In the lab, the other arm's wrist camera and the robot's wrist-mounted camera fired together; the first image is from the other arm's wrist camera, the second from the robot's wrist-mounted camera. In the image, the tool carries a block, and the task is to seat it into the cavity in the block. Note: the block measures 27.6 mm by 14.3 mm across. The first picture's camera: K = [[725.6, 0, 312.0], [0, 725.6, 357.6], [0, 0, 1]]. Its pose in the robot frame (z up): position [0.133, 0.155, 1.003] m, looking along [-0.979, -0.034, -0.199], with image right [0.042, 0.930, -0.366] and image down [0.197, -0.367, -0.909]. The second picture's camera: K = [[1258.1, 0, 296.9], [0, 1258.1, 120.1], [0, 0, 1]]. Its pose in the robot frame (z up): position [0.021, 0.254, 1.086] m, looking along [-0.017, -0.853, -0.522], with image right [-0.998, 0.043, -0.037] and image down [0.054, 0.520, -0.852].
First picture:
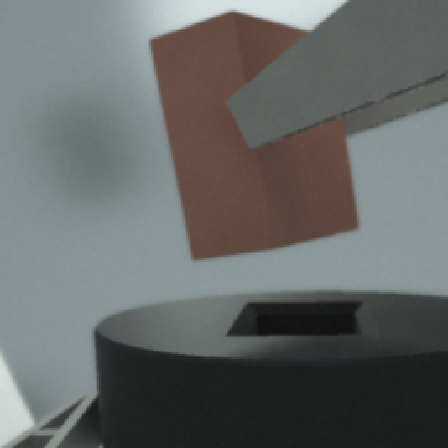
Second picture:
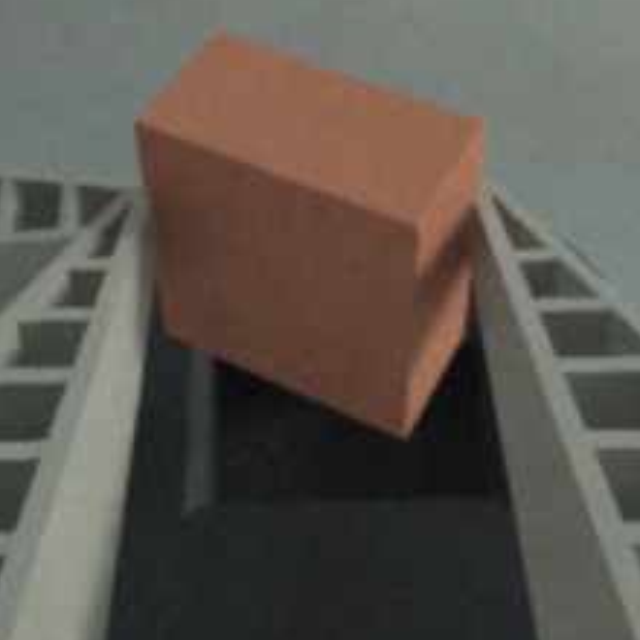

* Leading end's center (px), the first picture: (281, 243)
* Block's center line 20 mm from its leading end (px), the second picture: (311, 205)
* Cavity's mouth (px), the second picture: (349, 413)
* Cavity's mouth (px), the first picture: (304, 316)
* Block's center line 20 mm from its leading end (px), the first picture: (259, 112)
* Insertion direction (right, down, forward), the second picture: [0.03, 0.61, 0.79]
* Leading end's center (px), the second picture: (314, 334)
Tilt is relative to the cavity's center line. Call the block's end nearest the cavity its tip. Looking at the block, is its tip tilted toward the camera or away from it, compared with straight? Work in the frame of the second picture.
toward
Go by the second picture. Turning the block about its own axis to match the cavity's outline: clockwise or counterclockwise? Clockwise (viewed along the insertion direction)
Counterclockwise
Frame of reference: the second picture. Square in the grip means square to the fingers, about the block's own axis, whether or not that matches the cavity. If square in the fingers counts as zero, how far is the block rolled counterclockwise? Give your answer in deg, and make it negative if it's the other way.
-29
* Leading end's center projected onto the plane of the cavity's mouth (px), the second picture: (316, 385)
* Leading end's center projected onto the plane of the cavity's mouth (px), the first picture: (283, 319)
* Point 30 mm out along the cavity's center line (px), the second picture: (349, 273)
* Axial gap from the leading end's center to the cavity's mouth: 12 mm
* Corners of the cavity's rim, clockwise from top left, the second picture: (209, 342), (484, 335), (502, 490), (204, 497)
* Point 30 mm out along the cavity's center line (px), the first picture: (302, 126)
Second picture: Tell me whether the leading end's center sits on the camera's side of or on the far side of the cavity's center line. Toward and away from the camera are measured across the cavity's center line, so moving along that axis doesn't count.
Far side
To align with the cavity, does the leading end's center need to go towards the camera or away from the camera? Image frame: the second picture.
Towards
